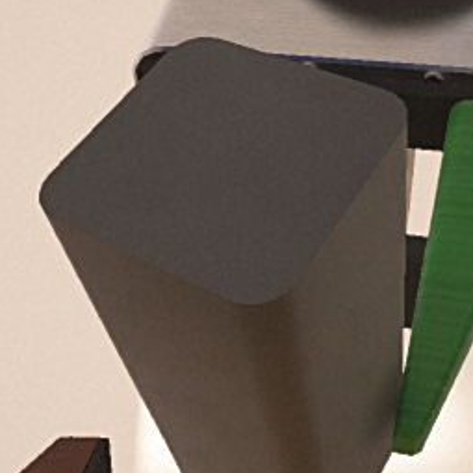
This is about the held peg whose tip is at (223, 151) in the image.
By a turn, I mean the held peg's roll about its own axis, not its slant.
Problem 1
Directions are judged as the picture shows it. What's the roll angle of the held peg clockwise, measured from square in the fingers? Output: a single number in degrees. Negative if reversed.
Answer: 17
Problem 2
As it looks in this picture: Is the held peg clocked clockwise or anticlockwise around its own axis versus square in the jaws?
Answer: Clockwise
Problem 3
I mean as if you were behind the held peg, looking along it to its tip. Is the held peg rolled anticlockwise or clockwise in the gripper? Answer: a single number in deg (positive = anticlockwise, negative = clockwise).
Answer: 17
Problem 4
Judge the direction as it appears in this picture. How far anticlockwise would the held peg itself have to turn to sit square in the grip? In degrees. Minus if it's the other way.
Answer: 17
